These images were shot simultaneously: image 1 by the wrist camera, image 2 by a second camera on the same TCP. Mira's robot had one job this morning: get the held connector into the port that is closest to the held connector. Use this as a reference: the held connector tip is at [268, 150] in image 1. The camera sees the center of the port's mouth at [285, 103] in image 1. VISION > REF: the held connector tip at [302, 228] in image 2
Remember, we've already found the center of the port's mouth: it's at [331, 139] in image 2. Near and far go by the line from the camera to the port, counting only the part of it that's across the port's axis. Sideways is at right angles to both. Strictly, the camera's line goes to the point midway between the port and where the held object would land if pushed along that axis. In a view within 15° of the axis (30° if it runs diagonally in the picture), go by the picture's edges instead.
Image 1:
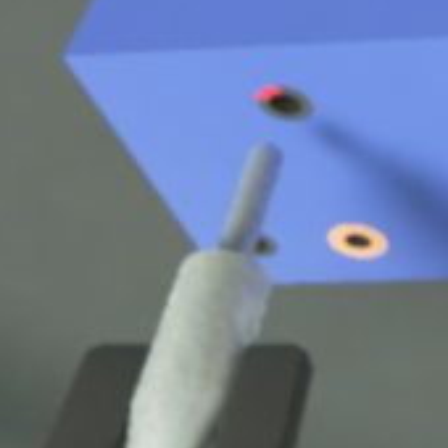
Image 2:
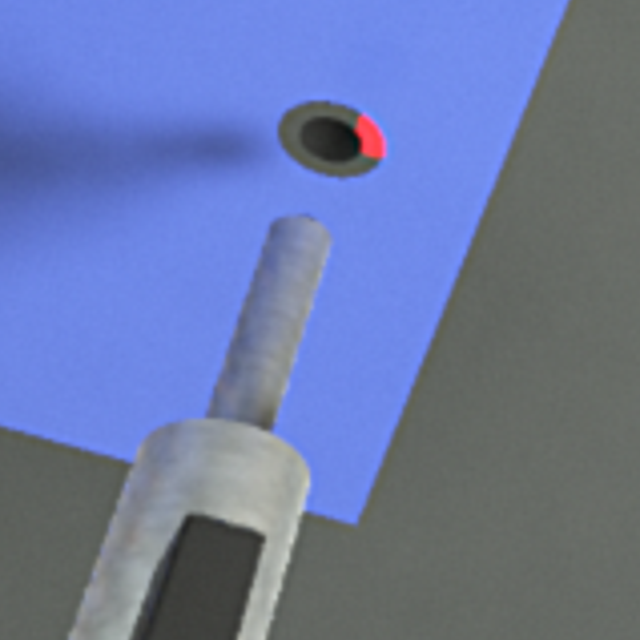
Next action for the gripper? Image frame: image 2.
Tilt the held connector's rear end 3° left and 2° closer to the camera, pivoting on its tip. Then slide it straight in.
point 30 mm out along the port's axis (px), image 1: [212, 317]
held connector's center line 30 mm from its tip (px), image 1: [195, 374]
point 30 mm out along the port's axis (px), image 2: [176, 513]
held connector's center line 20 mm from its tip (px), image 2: [214, 498]
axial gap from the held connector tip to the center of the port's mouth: 7.8 mm
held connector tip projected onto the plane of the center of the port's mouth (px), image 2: [337, 143]
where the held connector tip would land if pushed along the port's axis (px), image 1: [285, 101]
